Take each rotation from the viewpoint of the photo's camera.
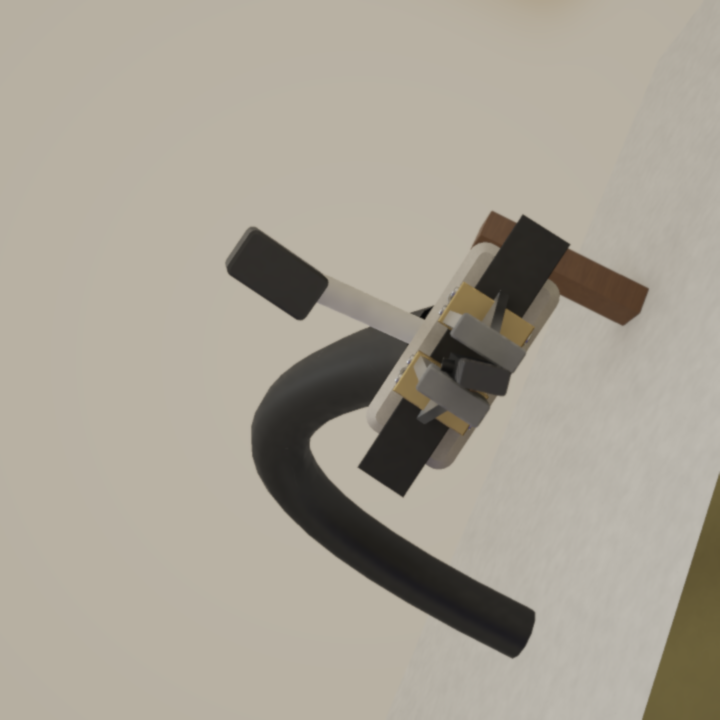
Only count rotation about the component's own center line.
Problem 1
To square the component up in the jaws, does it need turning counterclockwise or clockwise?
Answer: Clockwise

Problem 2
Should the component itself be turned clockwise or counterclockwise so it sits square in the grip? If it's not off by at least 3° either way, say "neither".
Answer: Clockwise
